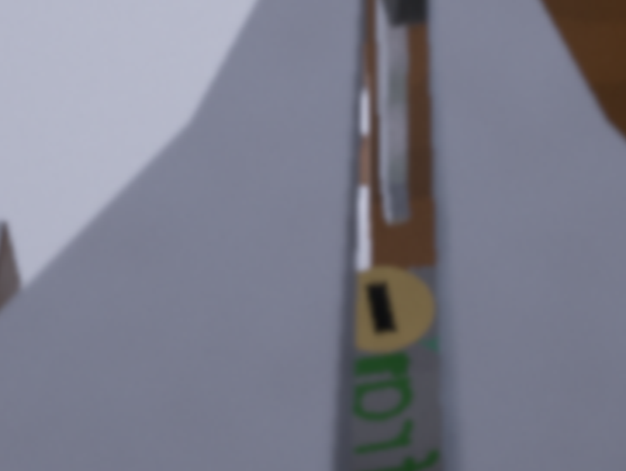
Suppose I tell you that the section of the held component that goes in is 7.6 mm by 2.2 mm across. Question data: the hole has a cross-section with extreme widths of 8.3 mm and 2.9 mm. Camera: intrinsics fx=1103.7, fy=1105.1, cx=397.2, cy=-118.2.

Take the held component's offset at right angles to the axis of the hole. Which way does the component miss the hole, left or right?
right
